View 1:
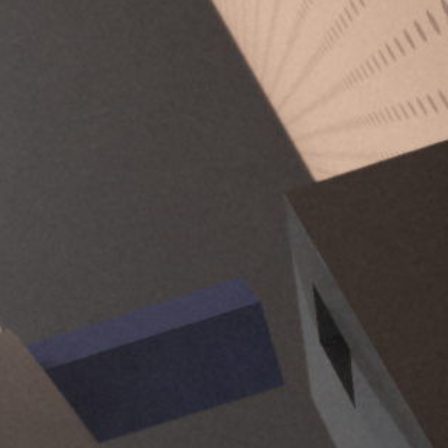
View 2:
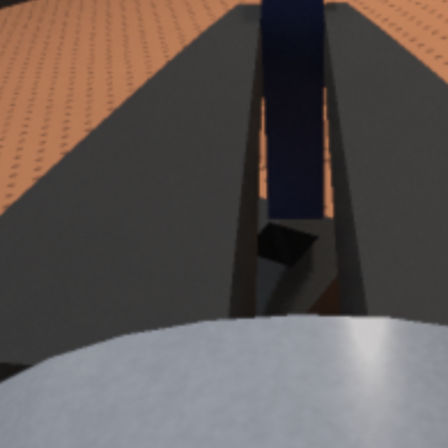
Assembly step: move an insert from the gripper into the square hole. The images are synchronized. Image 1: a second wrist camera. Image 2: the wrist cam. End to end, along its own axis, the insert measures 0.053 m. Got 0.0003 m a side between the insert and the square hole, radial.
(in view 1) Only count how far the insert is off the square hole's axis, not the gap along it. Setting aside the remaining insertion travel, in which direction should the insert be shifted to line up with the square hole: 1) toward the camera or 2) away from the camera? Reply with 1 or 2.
1
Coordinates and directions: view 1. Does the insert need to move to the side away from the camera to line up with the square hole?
No
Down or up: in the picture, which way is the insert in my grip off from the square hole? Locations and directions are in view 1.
up
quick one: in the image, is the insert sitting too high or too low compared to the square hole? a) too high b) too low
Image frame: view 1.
a
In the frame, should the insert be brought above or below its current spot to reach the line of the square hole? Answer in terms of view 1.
Below
